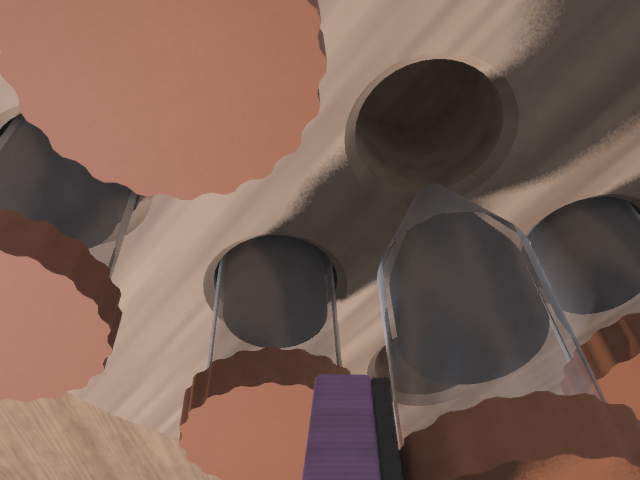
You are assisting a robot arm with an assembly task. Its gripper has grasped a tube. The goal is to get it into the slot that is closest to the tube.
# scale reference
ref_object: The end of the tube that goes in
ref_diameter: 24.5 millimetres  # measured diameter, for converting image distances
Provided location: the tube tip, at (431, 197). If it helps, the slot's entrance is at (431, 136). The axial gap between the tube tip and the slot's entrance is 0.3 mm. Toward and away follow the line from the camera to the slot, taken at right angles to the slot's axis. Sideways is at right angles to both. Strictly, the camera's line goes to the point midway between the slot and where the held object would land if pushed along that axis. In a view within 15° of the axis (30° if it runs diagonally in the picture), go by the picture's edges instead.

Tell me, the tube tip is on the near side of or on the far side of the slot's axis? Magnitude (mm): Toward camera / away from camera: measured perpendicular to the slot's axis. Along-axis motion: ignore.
12.5 mm to the far side
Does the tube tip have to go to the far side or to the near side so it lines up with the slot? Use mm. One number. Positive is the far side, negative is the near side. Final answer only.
-12.5
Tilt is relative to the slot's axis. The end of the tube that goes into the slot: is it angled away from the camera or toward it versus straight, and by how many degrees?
Away from the camera, 3°
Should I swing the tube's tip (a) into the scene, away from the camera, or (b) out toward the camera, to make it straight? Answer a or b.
b
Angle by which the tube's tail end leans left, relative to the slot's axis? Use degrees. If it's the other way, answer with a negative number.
1
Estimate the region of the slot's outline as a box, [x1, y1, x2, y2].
[356, 64, 506, 197]
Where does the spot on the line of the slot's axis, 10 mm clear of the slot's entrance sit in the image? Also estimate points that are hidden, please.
(443, 167)
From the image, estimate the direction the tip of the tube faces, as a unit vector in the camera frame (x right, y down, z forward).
[-0.02, -0.61, 0.79]
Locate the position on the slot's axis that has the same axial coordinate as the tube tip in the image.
(431, 136)
